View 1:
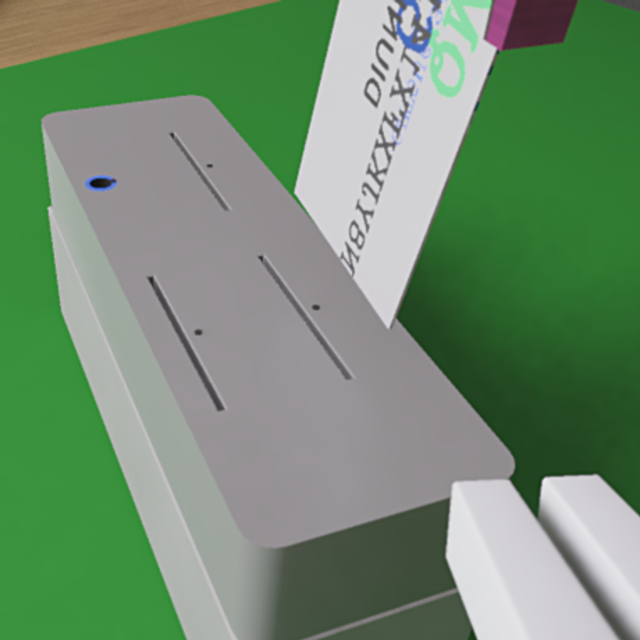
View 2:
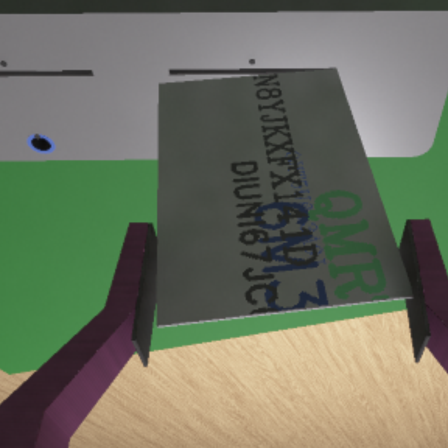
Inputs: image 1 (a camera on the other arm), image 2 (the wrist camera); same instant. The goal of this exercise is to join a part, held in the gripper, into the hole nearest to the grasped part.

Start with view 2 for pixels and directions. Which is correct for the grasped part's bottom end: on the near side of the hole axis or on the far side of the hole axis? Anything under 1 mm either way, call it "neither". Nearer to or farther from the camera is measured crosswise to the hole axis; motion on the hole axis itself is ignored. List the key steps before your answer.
View 2: tip at (248, 76), hole at (252, 71)
View 1: tip at (339, 255), hole at (301, 311)
Let g be the gap along the axis, d the offset away from view 2's camera, and s the offset to the right in view 2
s ≈ -1.2 mm
In view 2 it looks 1.6 mm out along the axis: 0.61 g + 0.79 d = 1.6
In view 1 it looks 14.4 mm out along the axis: 0.8 g - 0.24 d - 0.54 s = 14.4
Solving: g = 14.5 mm, d = -9.1 mm
Answer: Near side
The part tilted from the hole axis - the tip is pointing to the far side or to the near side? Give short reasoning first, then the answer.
Tip at (248, 76)
50 mm back along its center line: (267, 191)
If it were straight, that would be at (244, 204)
The difference has a component of 11.6 px to the near side
At about 2.6 px/mm, that's 11.6 / 2.6 = 4.5 mm
Its back end leans asin(4.5 / 50) = 5° that way, so its tip points to the far side
Answer: Far side
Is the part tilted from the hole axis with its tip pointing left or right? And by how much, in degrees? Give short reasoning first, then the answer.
Tip at (248, 76)
50 mm back along its center line: (267, 191)
If it were straight, that would be at (244, 204)
The difference has a component of 22.5 px right
At about 4.0 px/mm, that's 22.5 / 4.0 = 5.6 mm
Its back end leans asin(5.6 / 50) = 6° that way, so its tip points left
Answer: Left, 6°
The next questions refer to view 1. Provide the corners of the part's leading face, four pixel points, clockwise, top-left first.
(296, 195), (299, 195), (388, 325), (385, 325)
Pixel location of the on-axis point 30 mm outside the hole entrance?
(312, 207)
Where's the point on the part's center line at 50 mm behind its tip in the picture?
(397, 63)
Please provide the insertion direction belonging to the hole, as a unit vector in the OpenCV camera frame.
[-0.03, 0.75, 0.66]
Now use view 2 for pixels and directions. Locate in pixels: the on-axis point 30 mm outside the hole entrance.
(251, 135)
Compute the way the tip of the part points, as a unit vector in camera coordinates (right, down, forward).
[-0.13, -0.76, 0.64]
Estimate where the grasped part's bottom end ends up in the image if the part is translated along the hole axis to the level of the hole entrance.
(249, 47)
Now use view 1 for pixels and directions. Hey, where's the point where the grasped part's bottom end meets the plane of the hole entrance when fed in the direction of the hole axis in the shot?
(332, 302)
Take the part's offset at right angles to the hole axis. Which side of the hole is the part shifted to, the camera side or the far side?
The far side, 5.0 mm.
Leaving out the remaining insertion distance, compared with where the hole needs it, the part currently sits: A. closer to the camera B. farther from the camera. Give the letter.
B
